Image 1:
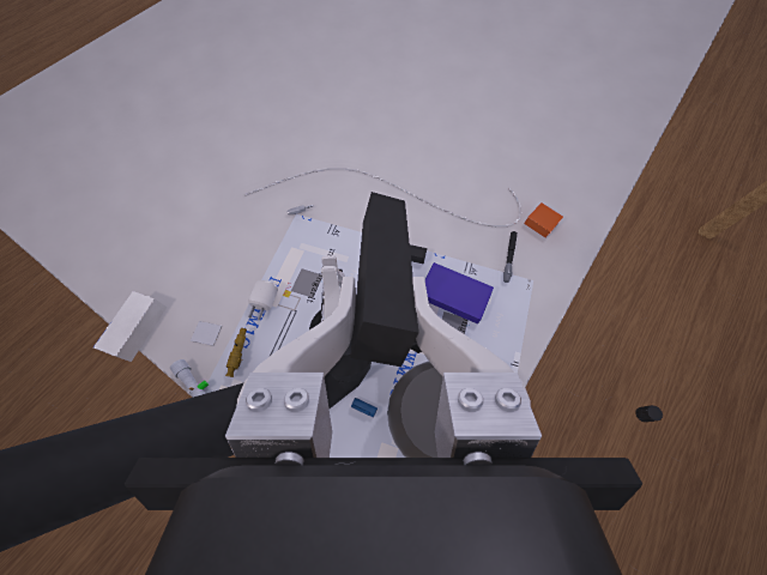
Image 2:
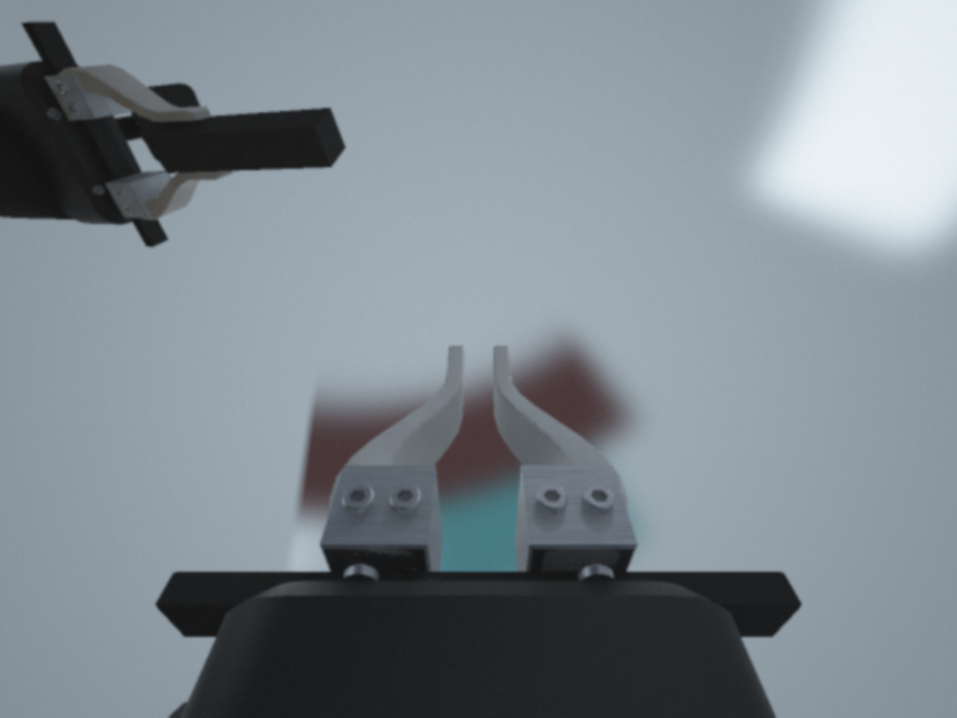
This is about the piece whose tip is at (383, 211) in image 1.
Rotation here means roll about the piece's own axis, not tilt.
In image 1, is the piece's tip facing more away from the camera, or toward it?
away
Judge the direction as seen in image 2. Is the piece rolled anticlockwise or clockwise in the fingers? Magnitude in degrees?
anticlockwise, 16°
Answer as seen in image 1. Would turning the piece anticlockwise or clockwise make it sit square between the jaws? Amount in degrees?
anticlockwise, 16°
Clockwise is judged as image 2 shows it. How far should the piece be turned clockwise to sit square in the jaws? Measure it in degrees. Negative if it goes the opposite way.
16
